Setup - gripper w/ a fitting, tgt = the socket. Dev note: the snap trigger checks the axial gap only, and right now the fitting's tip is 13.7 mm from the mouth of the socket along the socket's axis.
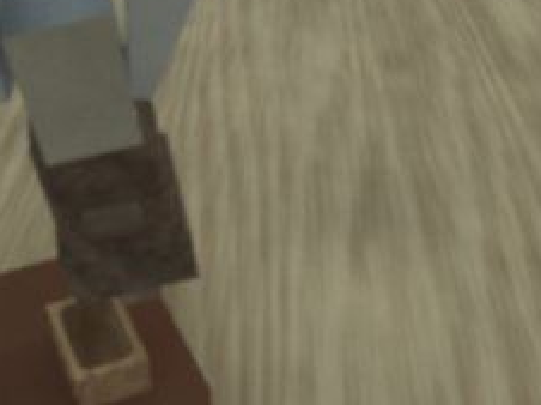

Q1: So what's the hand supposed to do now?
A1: Tilt the fitting's rear end 8 degrees to the right and 10 degrees away from the viewer, pivoting on its tip. Twist it 12 degrees anticlockwise, as seen from its rear end. Shift the fitting 10.1 mm to the left and 2.5 mm toward the viewer. Then push it straight in.
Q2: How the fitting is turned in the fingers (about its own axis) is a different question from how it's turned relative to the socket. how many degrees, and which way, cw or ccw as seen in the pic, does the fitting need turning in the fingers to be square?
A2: 8° cw
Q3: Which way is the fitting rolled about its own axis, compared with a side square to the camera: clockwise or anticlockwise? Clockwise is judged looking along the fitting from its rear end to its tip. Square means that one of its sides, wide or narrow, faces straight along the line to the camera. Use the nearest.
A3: clockwise
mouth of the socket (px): (95, 331)
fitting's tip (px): (137, 268)
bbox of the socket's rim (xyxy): [56, 293, 136, 372]
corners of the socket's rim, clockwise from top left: (56, 308), (109, 293), (136, 355), (80, 372)
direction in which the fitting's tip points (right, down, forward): [0.08, 0.61, 0.79]
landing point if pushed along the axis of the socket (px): (142, 316)
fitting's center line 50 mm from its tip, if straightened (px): (119, 33)
